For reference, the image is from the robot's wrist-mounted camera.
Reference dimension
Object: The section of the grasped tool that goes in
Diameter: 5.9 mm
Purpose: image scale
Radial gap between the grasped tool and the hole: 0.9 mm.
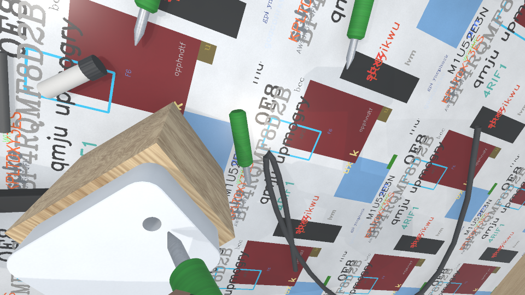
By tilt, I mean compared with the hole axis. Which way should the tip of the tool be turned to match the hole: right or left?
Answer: Right
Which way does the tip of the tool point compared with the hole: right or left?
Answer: Left
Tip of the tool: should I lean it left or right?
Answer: Right.
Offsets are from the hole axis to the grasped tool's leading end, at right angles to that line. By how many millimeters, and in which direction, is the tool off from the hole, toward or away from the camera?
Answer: 2.0 mm away from the camera
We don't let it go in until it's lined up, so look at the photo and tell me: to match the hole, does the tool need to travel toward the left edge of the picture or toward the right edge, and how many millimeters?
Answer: Toward the left edge, 7.3 mm
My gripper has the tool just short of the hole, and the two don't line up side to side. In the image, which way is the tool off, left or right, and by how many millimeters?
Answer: Right, 7.3 mm
